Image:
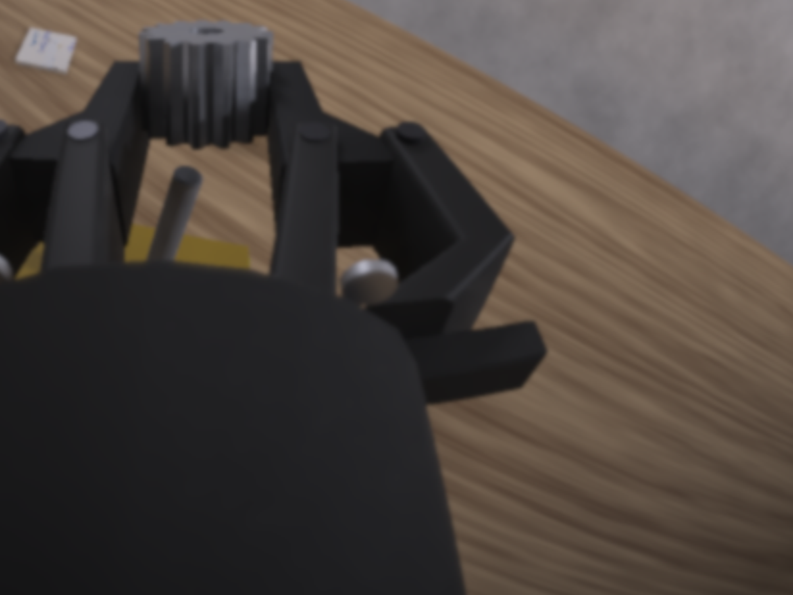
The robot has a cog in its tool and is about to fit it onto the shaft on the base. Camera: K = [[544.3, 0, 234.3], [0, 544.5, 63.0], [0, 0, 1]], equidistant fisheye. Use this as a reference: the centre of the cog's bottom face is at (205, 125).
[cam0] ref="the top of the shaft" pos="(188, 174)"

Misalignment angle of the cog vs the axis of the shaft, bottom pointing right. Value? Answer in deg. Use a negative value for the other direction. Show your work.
Bottom at (205, 125)
10 mm back along its center line: (205, 76)
If it were straight, that would be at (220, 83)
The difference has a component of 16.1 px left
At about 5.3 px/mm, that's 16.1 / 5.3 = 3.0 mm
Its top leans asin(3.0 / 10) = 17° that way, so its bottom points right
So: 17
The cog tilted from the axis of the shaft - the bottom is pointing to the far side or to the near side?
Near side
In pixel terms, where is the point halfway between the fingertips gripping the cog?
(207, 101)
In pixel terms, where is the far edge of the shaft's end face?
(191, 166)
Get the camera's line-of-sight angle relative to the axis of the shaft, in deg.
50
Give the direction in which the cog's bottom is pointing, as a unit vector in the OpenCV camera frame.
[-0.02, 0.97, 0.24]
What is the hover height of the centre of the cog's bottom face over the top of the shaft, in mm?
13.1
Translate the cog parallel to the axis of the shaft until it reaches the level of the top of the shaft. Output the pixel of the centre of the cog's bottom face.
(189, 174)
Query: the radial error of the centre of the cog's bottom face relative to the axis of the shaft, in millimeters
0.1
